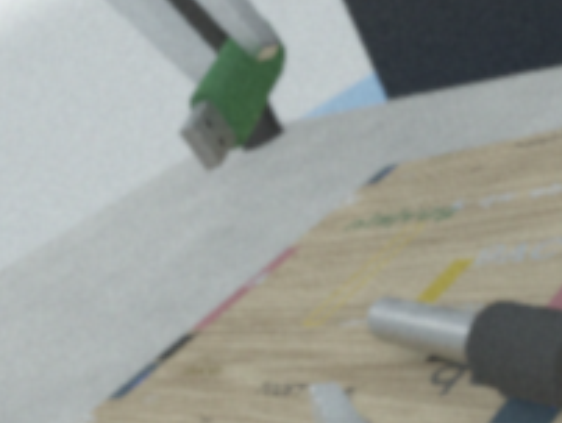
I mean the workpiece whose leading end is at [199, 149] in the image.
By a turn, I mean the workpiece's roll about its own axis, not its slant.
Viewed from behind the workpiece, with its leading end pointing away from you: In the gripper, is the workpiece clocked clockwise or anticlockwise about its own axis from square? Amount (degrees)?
32° anticlockwise
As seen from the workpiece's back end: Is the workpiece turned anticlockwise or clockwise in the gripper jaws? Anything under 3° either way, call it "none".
Anticlockwise
